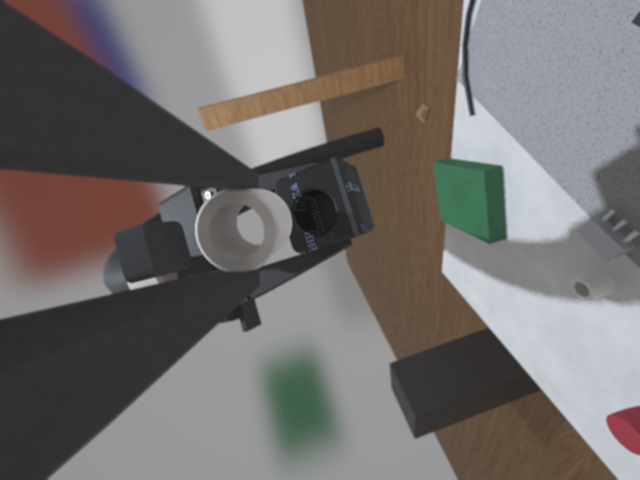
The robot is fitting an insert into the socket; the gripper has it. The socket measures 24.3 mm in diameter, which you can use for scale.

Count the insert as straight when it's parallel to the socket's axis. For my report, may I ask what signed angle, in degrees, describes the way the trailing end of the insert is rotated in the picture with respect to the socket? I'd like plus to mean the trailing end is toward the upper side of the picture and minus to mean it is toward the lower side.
-4.2°

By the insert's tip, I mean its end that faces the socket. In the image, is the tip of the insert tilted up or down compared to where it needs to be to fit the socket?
up

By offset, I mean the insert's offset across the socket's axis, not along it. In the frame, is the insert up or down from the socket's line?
It's down from the line in the frame.

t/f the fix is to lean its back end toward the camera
false

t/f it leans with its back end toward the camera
true

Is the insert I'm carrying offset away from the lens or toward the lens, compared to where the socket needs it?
It's offset toward the lens.

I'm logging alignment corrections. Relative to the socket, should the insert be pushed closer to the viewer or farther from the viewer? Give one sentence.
It should be pushed farther from the viewer.
